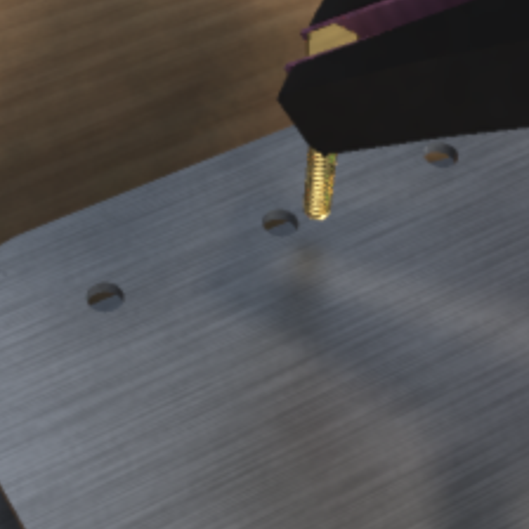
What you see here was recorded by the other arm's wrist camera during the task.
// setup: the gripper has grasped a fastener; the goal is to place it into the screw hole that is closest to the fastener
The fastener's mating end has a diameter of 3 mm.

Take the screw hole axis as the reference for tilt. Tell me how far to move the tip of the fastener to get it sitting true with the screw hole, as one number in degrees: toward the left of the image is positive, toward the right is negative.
3°

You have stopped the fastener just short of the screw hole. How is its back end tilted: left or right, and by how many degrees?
Left, 3°

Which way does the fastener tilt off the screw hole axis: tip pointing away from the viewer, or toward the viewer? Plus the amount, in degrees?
11° away

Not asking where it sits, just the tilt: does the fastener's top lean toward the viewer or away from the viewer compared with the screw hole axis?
Toward

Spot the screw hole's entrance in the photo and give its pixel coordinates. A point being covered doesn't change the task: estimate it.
(280, 222)

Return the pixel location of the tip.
(316, 208)

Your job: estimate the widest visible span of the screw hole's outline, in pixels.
37

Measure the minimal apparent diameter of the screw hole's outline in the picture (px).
27

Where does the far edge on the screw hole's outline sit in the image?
(282, 209)

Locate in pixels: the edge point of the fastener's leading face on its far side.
(318, 197)

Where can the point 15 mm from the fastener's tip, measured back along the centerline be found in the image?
(325, 126)

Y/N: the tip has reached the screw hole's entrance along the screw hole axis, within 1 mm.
No

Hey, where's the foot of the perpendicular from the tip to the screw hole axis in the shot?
(283, 201)
